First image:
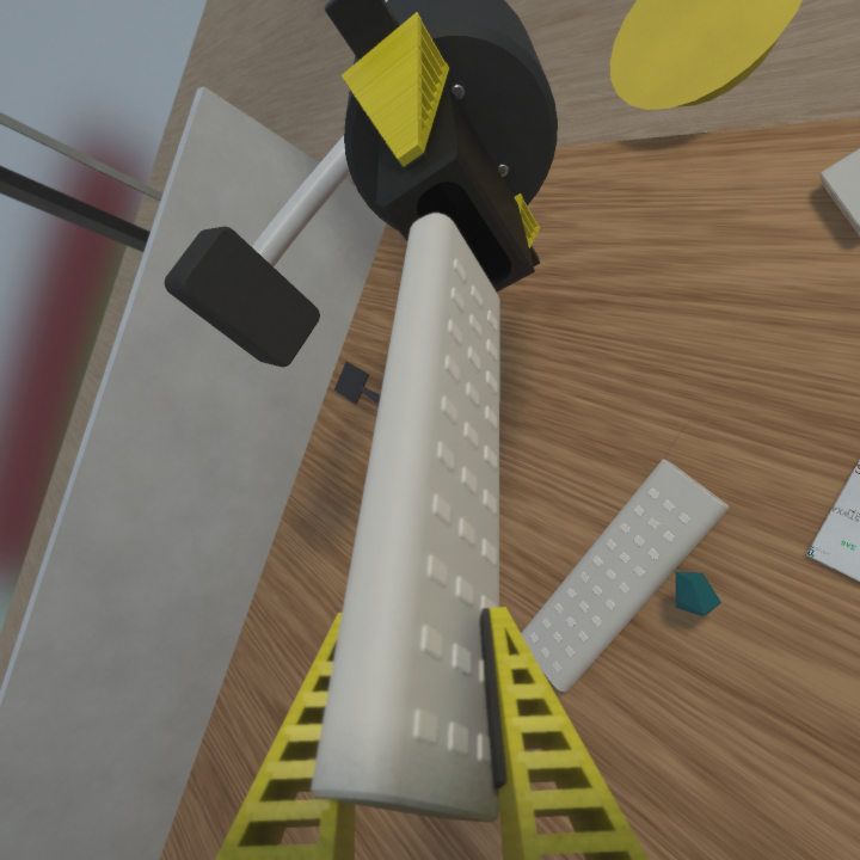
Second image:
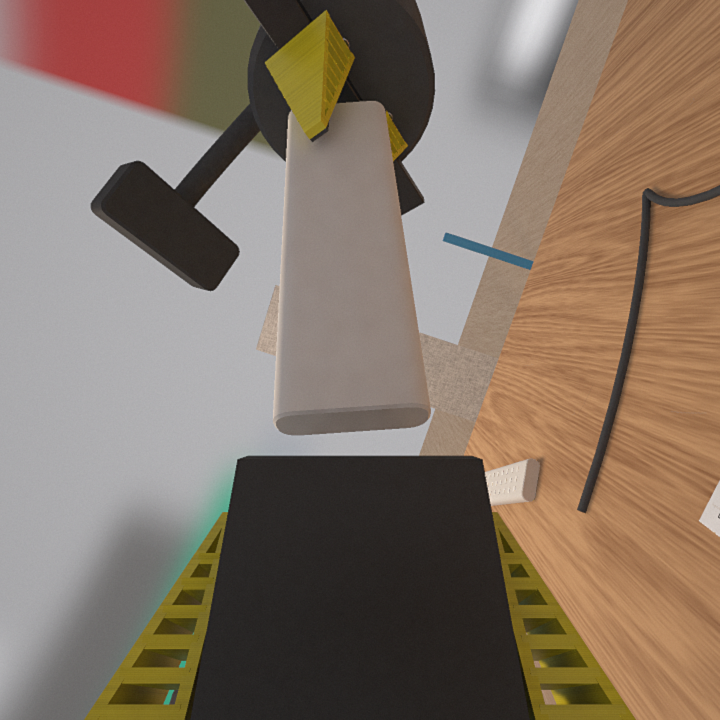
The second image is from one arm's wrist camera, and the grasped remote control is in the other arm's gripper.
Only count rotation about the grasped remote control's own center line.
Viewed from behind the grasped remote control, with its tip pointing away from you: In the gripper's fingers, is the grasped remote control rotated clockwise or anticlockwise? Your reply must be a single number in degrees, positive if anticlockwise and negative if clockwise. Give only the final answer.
31.4

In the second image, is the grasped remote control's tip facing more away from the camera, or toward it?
Toward
